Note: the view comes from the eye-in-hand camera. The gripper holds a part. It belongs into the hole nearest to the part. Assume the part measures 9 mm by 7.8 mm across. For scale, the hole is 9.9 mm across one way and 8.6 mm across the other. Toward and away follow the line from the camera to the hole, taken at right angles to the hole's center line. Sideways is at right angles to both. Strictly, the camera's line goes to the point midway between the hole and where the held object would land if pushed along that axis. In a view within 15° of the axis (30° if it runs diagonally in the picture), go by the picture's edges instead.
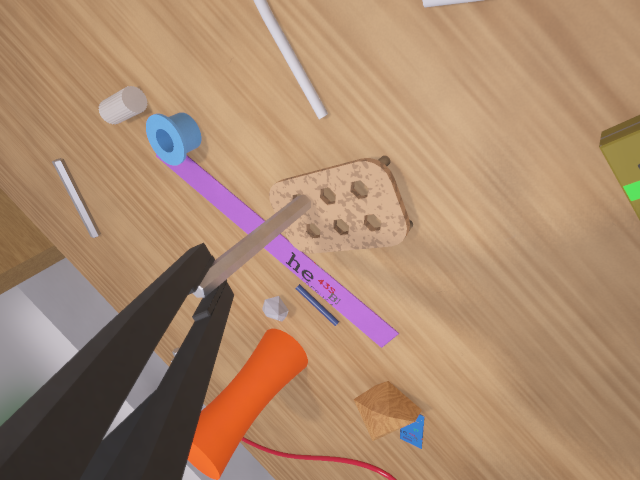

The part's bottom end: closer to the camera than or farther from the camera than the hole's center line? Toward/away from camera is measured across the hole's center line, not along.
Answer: closer

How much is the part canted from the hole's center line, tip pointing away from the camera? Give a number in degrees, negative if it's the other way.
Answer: 0

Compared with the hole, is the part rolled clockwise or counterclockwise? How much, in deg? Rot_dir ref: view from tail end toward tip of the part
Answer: 2 degrees counterclockwise
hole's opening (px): (299, 202)
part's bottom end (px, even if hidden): (304, 201)
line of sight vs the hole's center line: 46 degrees
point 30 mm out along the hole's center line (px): (263, 231)
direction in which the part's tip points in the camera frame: [0.52, -0.51, 0.68]
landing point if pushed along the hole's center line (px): (306, 200)
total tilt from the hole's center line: 0 degrees
